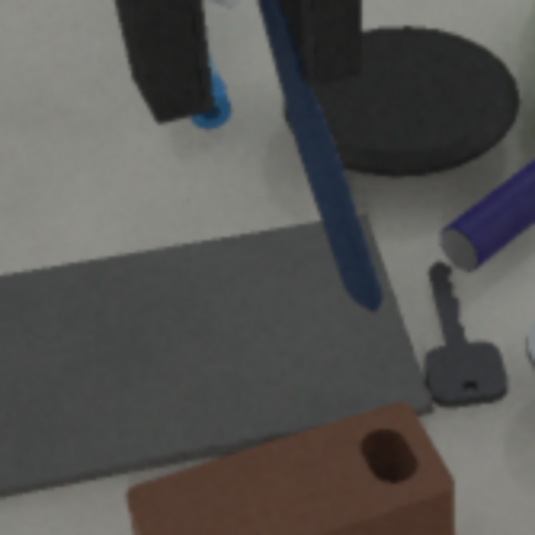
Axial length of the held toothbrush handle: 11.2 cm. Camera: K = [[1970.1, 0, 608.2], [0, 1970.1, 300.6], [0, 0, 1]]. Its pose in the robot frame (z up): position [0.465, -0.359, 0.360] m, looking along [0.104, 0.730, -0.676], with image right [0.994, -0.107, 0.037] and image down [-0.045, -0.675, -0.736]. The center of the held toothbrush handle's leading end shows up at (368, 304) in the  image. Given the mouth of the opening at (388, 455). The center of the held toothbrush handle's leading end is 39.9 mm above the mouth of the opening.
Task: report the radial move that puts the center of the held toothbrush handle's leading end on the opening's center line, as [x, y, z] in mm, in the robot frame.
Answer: [2.7, -6.6, 0.0]

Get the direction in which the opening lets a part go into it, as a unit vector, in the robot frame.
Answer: [0.00, 0.00, -1.00]

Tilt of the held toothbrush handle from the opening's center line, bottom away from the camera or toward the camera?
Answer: away

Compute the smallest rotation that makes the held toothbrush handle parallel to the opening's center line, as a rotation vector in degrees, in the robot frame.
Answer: [-3, 10, 0]

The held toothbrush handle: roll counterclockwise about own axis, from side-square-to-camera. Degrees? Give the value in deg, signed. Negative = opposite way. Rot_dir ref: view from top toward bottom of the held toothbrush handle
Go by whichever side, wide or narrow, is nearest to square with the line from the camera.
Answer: 34

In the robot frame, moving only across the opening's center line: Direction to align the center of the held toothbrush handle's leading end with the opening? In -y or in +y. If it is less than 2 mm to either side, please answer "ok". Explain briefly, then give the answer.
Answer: Move right ≈ 2.6 mm, along [1.00, 0.02, 0.00]
Move away from the camera ≈ -6.7 mm, along [-0.02, 1.00, 0.00]
y: 2.6 × 0.02 + -6.7 × 1.0 = -6.6 mm
So: -y

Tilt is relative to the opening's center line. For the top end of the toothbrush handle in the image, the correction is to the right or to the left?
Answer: right

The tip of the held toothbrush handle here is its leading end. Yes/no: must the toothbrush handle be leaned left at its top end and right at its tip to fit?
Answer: no

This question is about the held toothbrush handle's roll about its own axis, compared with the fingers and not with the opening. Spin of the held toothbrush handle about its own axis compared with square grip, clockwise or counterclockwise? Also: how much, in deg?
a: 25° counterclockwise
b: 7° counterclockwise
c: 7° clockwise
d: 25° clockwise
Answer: a

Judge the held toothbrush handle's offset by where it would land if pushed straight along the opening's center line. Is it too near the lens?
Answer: No

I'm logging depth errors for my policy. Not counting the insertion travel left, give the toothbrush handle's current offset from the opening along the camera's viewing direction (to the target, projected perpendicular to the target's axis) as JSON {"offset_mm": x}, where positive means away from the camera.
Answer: {"offset_mm": 6.7}

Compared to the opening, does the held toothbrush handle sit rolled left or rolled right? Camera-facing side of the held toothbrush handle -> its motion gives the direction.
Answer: right

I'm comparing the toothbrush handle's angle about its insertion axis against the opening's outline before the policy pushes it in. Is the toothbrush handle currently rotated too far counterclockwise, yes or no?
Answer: Yes.

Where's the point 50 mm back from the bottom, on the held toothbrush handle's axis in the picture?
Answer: (310, 128)

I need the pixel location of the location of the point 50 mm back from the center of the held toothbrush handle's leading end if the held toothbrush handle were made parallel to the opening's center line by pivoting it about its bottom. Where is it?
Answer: (356, 115)

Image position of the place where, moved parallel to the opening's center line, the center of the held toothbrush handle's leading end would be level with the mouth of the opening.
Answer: (376, 434)
